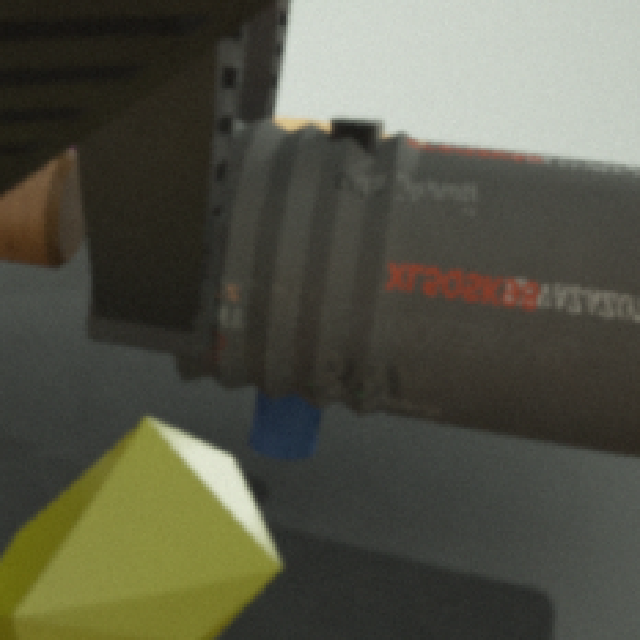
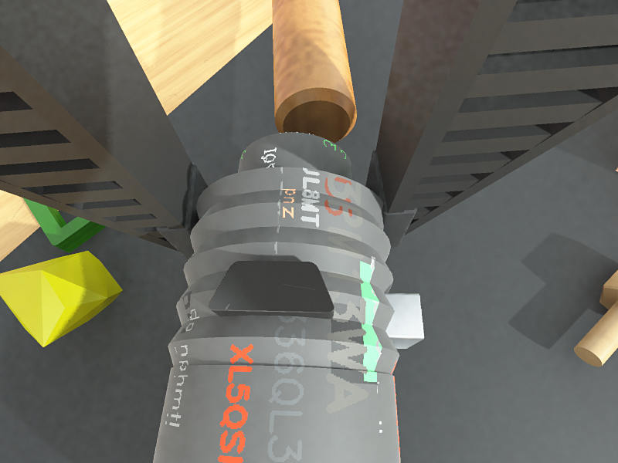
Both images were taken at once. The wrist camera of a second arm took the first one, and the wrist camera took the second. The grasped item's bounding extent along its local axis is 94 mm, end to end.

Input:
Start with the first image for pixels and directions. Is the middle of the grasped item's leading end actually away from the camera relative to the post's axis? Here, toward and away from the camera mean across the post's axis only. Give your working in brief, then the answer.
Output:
The first image: leading end at (128, 237), post at (75, 211)
The second image: leading end at (296, 170), post at (316, 126)
Let g be the gap along the axis, d the offset away from the first image's camera, and s the offset downward in the first image
s ≈ 3.2 mm
In the first image it looks 9.4 mm out along the axis: 0.95 g + 0.3 d = 9.4
In the second image it looks -6.1 mm across the axis (right is positive): 0.97 d - 0.22 s = -6.1
Solving: g = 11.7 mm, d = -5.6 mm
Answer: no

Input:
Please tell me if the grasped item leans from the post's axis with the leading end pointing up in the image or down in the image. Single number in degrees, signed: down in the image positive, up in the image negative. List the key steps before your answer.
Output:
Leading end at (128, 237)
50 mm back along its center line: (424, 280)
If it were straight, that would be at (423, 277)
The difference has a component of 2.2 px down in the image
At about 6.65 px/mm, that's 2.2 / 6.65 = 0.3 mm
Its tail end leans asin(0.3 / 50) = 0° that way
Answer: 0
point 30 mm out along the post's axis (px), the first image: (240, 232)
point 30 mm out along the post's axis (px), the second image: (326, 230)
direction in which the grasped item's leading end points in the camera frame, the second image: [0.03, -0.90, 0.43]
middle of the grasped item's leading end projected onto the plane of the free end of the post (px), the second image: (294, 134)
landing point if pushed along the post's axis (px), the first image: (63, 228)

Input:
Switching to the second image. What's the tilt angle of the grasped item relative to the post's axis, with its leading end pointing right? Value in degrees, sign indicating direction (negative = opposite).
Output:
5

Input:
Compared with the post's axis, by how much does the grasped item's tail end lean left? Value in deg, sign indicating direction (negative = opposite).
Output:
5

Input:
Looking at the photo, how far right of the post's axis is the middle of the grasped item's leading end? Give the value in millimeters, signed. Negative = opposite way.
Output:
-6.0
